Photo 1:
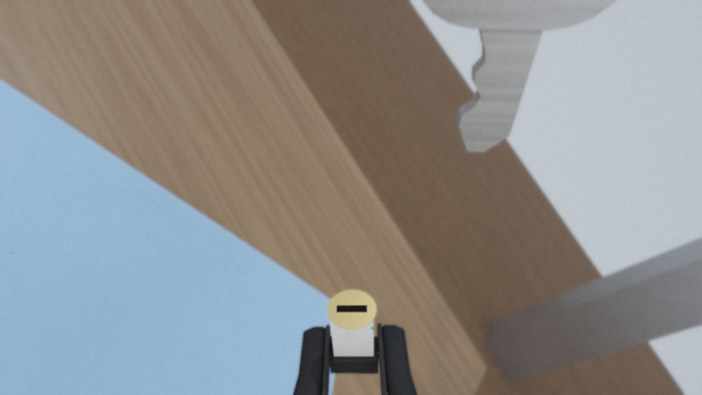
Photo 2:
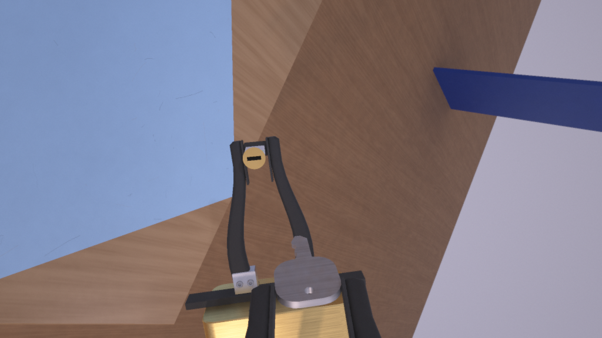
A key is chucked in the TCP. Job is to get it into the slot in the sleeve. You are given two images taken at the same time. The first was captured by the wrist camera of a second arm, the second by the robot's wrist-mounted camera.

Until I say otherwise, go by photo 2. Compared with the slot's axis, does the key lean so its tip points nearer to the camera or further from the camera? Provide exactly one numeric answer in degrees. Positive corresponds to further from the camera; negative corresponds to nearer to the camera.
-4.4
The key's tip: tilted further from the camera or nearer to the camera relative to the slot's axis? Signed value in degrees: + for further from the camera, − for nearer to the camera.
-4.4
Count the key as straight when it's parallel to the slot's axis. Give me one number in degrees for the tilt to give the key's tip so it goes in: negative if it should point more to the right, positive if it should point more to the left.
-3.7°
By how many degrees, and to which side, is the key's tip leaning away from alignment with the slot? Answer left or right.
3.7 degrees, left
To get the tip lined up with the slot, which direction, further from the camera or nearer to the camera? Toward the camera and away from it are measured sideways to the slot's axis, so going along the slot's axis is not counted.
nearer
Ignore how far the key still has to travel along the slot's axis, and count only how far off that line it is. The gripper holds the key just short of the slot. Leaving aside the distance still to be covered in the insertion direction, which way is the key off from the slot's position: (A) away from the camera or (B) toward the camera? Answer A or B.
A
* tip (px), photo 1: [474, 147]
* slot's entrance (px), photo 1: [351, 308]
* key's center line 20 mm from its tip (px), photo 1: [508, 16]
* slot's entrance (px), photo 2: [254, 158]
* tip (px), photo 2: [297, 237]
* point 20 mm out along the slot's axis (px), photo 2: [252, 167]
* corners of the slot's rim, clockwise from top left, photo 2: [246, 157], [260, 155], [261, 159], [247, 160]
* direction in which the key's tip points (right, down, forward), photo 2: [-0.12, -0.37, 0.92]
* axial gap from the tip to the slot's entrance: 69.2 mm
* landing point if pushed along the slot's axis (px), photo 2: [291, 188]
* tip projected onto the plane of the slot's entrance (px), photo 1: [436, 383]
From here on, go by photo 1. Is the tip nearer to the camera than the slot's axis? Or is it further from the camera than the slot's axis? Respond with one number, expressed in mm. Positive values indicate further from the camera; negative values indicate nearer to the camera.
-21.3
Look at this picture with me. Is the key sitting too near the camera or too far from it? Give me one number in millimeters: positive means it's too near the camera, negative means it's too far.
+21.3 mm
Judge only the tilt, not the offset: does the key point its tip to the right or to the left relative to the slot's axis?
left
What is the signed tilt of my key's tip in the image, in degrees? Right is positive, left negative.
-3.5°
